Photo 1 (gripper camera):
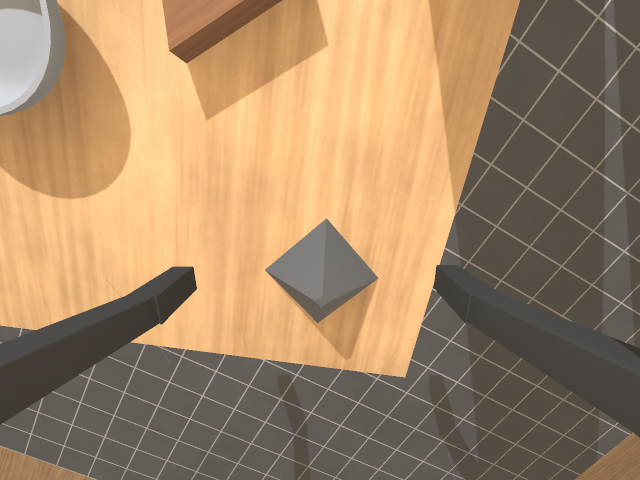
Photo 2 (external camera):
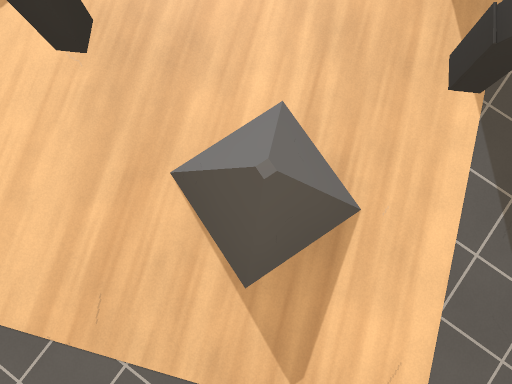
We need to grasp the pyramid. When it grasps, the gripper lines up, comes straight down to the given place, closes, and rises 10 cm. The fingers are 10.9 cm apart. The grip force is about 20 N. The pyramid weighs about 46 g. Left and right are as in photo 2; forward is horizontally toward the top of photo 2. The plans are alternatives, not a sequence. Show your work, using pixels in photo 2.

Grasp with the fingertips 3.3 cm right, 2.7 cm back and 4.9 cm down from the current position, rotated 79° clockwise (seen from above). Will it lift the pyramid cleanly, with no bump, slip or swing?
Open fingertips: (332, 48) and (368, 319)
Their height above the table: 1.8 cm
Way in: clear.
Between the pads: nothing. They close 0.4 cm to the side of it.
Answer: No

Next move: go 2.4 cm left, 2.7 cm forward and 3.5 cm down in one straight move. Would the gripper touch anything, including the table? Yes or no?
Path of the gripper's tip: (267, 54) to (203, 34)
Height above the table: 6.7 cm to 3.2 cm
Nothing is in the way.
Answer: No
